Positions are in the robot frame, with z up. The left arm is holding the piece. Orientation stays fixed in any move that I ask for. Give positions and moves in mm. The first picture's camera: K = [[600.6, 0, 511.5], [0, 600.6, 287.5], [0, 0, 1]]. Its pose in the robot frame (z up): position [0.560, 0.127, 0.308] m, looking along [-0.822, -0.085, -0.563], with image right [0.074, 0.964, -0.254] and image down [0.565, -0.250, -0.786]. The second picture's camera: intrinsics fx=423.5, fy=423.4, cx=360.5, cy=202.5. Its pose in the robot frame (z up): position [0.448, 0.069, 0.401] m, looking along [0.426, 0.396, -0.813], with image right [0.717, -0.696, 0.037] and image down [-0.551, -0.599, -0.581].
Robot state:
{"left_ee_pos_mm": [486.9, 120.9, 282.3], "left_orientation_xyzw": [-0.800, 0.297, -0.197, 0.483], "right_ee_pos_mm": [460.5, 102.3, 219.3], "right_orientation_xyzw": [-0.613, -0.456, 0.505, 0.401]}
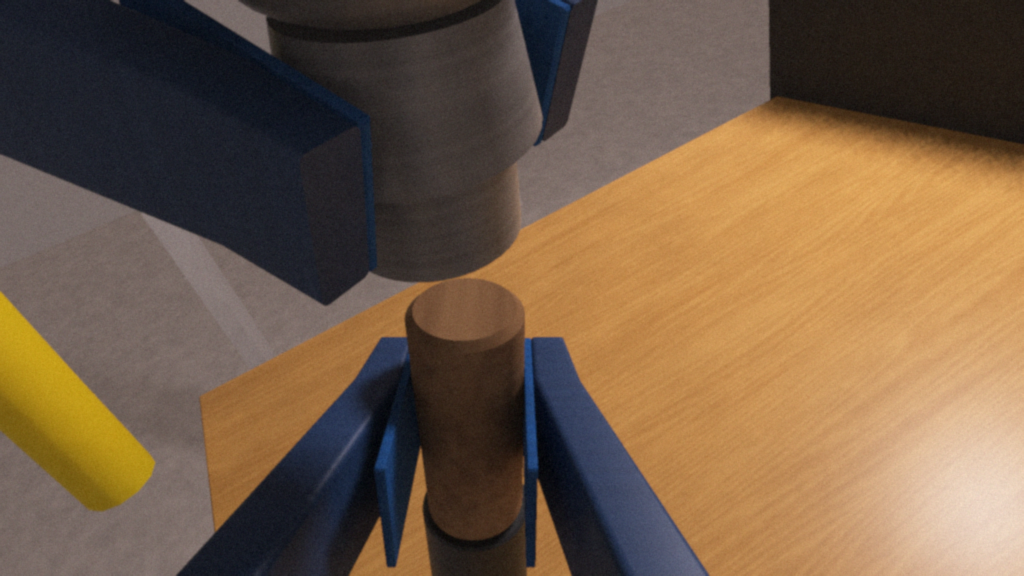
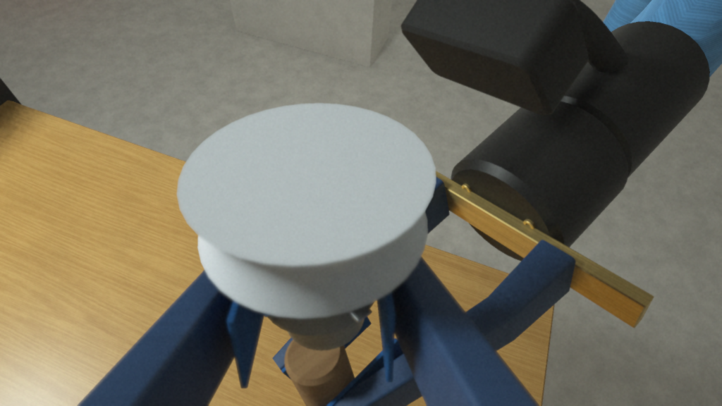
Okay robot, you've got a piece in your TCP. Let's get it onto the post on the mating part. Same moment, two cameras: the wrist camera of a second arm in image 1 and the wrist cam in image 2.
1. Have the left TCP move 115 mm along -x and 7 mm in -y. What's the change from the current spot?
[-115.0, -7.0, 0.0]

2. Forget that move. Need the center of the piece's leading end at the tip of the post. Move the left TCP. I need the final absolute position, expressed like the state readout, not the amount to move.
[479.2, 119.0, 261.1]
